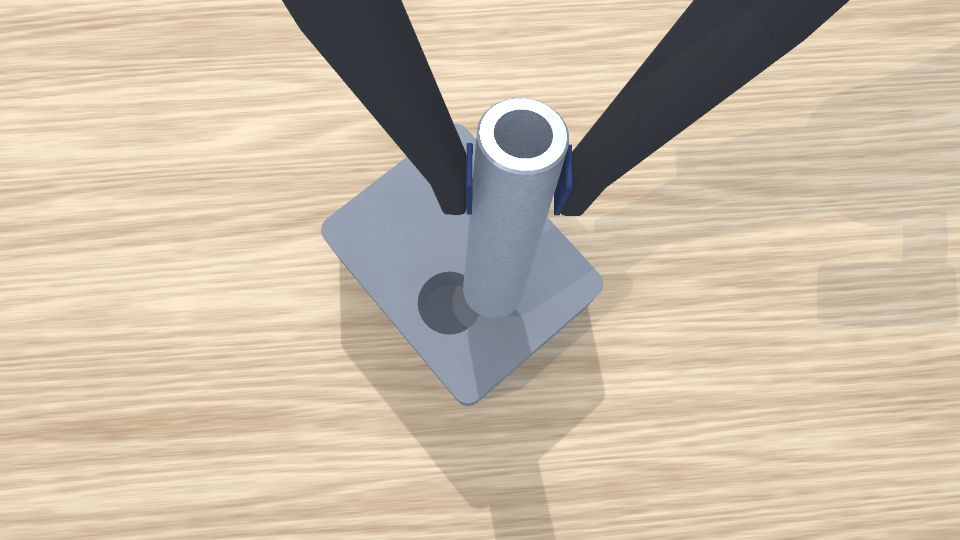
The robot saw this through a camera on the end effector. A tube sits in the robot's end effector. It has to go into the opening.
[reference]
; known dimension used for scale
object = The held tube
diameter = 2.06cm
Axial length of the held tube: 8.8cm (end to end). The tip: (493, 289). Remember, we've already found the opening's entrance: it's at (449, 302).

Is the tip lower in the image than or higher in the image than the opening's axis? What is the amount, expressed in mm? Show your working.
Tip at (493, 289), opening at (449, 302)
Gap along the axis ≈ 12.9 mm
Pushed straight in, it lands at (492, 296)
Its miss has a component of 6.2 px up in the image
Scale that way ≈ 2.73 px/mm
Offset = 6.2 / 2.73 = 2.3 mm
Answer: 2.3 mm higher
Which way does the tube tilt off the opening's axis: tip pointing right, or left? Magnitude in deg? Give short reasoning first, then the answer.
Tip at (493, 289)
50 mm back along its center line: (507, 218)
If it were straight, that would be at (499, 251)
The difference has a component of 7.6 px right
At about 3.69 px/mm, that's 7.6 / 3.69 = 2.1 mm
Its back end leans asin(2.1 / 50) = 2° that way, so its tip points left
Answer: 2° left
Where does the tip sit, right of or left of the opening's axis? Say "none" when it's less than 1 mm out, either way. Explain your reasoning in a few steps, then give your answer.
Tip at (493, 289), opening at (449, 302)
Gap along the axis ≈ 12.9 mm
Pushed straight in, it lands at (492, 296)
Its miss has a component of 42.4 px right
Scale that way ≈ 2.78 px/mm
Offset = 42.4 / 2.78 = 15.3 mm
Answer: Right
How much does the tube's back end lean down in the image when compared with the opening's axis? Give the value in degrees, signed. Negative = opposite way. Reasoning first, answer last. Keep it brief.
Tip at (493, 289)
50 mm back along its center line: (507, 218)
If it were straight, that would be at (499, 251)
The difference has a component of 34.7 px up in the image
At about 3.55 px/mm, that's 34.7 / 3.55 = 9.8 mm
Its back end leans asin(9.8 / 50) = 11° that way, so its tip points down in the image
Answer: -11
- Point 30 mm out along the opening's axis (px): (446, 285)
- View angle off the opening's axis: 11°
